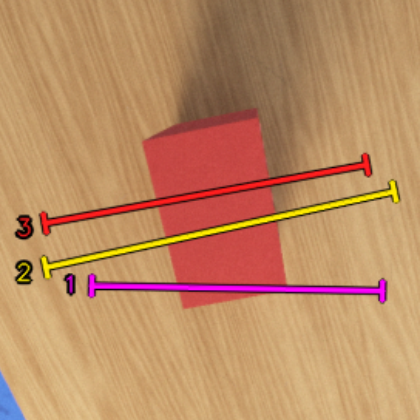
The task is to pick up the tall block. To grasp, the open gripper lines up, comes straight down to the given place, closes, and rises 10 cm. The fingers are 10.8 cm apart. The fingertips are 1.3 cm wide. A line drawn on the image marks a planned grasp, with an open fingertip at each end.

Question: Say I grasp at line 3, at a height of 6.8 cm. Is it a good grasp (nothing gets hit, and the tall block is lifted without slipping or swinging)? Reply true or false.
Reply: true
